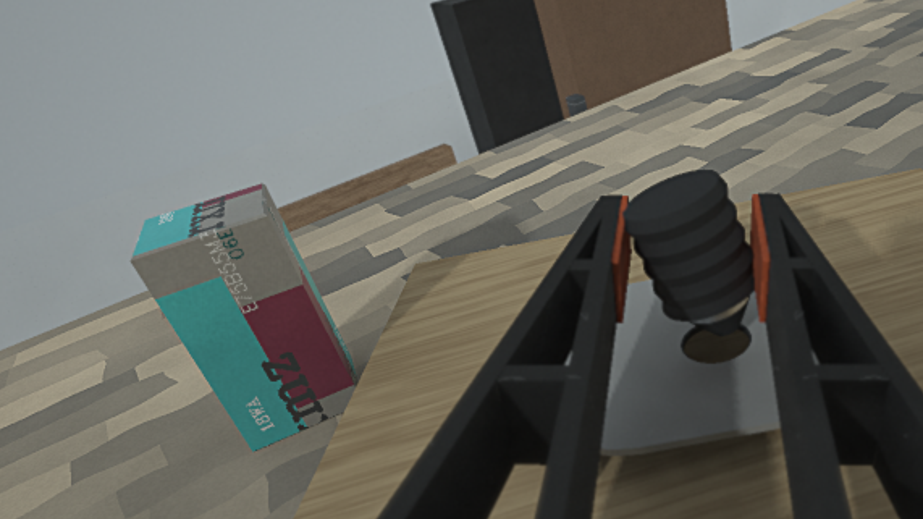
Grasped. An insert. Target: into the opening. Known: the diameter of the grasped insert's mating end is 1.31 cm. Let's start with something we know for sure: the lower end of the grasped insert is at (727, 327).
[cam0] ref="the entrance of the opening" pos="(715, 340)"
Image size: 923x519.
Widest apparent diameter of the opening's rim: 67 px
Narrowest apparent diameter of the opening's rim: 40 px
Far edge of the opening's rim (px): (713, 321)
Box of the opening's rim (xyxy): [682, 320, 749, 362]
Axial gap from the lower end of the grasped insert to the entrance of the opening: 2.9 mm
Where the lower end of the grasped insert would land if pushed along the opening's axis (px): (729, 339)
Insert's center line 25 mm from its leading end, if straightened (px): (709, 214)
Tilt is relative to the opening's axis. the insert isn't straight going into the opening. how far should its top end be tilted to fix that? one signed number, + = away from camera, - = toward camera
-5°
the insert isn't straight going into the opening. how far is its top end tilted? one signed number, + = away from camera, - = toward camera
+5°
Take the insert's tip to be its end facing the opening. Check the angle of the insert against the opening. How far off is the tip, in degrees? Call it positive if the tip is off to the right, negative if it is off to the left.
+12°
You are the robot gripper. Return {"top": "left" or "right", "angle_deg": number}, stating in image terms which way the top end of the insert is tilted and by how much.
{"top": "left", "angle_deg": 12}
